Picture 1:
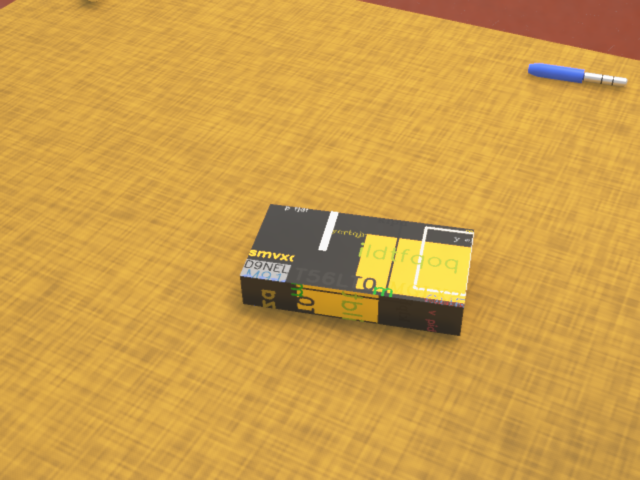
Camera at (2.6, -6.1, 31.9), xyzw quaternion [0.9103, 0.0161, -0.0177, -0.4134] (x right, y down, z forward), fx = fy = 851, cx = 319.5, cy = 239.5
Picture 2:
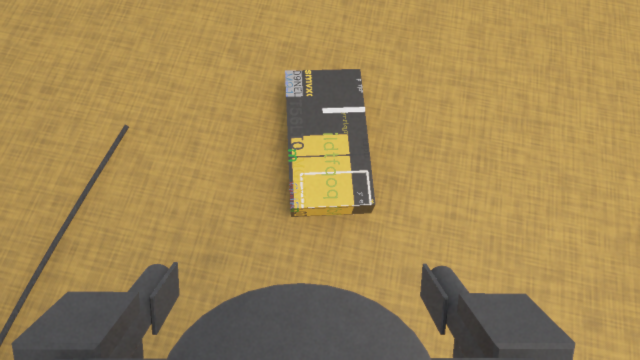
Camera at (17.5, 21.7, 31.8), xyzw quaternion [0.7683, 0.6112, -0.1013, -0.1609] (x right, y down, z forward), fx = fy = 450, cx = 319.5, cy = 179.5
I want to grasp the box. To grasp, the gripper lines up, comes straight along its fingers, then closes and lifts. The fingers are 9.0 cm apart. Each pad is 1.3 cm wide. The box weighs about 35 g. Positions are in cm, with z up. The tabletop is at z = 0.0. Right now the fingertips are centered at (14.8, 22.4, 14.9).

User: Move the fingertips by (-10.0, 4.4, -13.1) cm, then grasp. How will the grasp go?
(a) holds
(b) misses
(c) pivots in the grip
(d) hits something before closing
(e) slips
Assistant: a

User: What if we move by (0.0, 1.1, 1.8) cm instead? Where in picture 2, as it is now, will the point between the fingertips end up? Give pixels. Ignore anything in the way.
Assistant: (332, 262)

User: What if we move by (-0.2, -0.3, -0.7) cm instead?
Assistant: (292, 279)

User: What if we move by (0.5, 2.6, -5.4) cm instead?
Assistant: (356, 295)

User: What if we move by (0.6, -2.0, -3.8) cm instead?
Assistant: (259, 318)

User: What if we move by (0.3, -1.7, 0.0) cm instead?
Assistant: (258, 296)

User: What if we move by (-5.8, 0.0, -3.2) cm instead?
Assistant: (274, 171)

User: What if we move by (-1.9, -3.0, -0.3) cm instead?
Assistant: (214, 250)
